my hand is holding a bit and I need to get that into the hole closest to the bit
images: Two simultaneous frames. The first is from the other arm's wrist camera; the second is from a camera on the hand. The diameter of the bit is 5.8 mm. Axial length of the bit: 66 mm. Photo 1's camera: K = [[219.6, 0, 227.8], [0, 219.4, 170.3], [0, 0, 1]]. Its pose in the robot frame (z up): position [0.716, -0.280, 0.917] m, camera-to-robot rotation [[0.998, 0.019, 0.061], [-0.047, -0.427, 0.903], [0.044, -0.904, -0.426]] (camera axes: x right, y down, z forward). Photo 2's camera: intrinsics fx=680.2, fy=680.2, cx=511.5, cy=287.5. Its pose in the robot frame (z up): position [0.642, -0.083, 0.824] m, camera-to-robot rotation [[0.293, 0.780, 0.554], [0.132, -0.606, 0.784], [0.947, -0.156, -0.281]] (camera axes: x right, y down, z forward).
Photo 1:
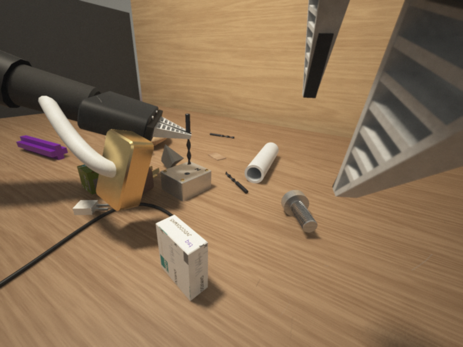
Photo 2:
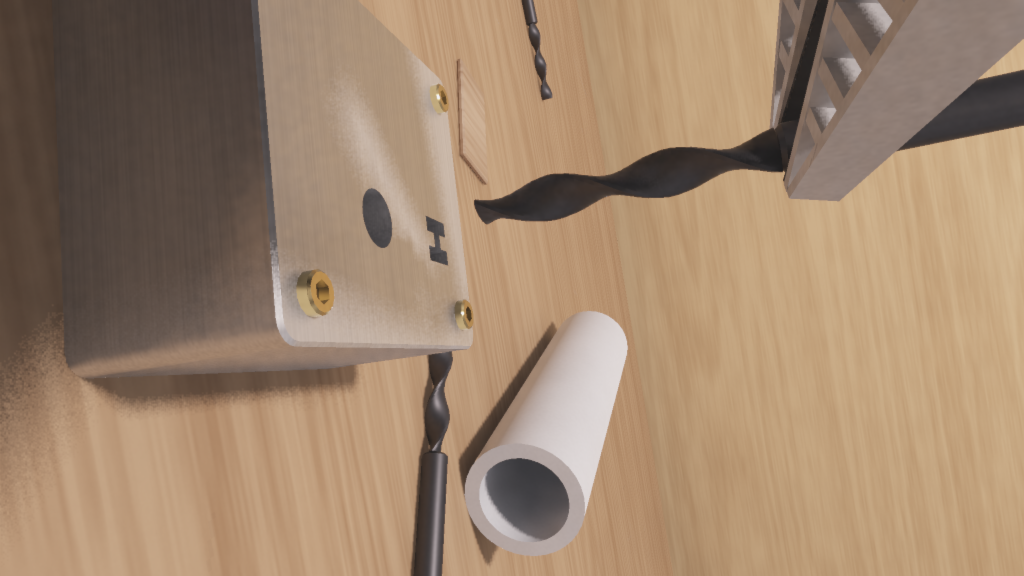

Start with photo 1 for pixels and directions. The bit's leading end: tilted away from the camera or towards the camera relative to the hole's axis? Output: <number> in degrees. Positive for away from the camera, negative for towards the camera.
-1

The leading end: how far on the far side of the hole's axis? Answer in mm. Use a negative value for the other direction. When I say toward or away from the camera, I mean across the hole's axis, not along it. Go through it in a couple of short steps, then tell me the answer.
Photo 1: leading end at [189, 164], hole at [187, 173]
Photo 2: leading end at [481, 212], hole at [377, 218]
Let g be the gap along the axis, d the offset away from photo 1's camera, and s the offset to the right in photo 1
s ≈ 3.3 mm
In photo 1 it looks 12.4 mm out along the axis: 0.9 g + 0.44 d = 12.4
In photo 2 it looks 2.0 mm across the axis (down is positive): -0.57 d + 0.82 s = 2.0
Solving: g = 13.2 mm, d = 1.2 mm
=> 1.2
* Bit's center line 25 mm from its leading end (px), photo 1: [188, 146]
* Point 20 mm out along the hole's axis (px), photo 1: [186, 159]
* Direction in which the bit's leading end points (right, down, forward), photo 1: [-0.04, 0.91, 0.41]
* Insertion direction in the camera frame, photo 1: [-0.04, 0.90, 0.43]
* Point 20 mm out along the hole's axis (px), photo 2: [523, 188]
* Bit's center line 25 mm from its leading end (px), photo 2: [677, 170]
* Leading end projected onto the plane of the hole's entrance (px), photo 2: [390, 230]
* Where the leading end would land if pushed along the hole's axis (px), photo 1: [189, 173]

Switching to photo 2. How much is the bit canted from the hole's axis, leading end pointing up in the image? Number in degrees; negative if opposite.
-1

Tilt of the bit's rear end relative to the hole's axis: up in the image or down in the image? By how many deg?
1° up
